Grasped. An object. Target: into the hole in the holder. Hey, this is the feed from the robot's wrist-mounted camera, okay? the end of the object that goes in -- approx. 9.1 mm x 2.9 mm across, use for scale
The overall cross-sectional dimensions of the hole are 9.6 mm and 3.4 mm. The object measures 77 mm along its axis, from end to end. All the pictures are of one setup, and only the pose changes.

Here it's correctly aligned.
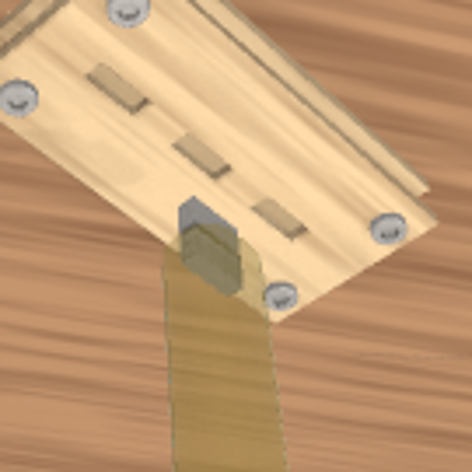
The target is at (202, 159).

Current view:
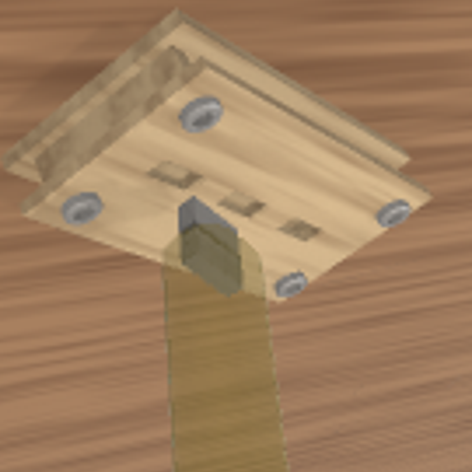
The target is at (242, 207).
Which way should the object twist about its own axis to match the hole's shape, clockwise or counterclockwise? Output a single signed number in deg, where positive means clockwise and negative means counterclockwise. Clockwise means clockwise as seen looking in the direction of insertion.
+2

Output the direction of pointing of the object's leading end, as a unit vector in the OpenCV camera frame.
[0.00, -0.68, 0.73]

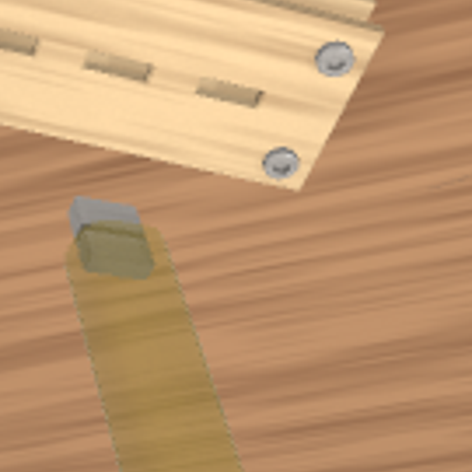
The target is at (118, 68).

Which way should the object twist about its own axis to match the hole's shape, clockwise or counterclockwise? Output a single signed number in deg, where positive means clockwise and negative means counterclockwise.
-8

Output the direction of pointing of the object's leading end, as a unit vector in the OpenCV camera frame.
[-0.21, -0.69, 0.69]

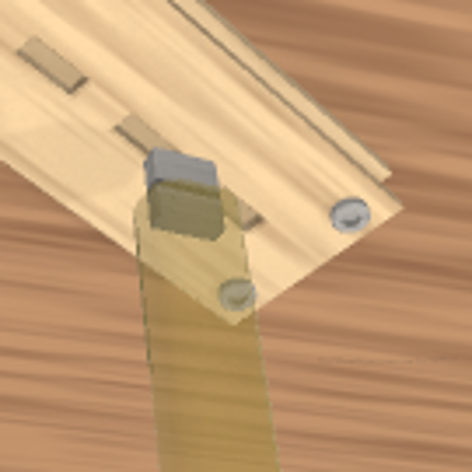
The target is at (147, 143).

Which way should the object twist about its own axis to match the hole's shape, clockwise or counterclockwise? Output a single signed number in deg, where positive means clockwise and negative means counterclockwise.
+22

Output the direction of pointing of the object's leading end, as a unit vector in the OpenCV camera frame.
[-0.06, -0.79, 0.62]

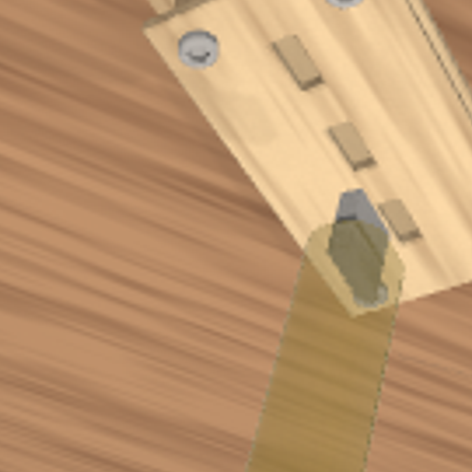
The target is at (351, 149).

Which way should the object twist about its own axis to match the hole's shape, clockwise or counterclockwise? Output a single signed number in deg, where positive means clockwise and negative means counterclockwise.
+1

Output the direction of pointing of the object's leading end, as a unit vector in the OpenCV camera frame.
[0.30, -0.69, 0.66]
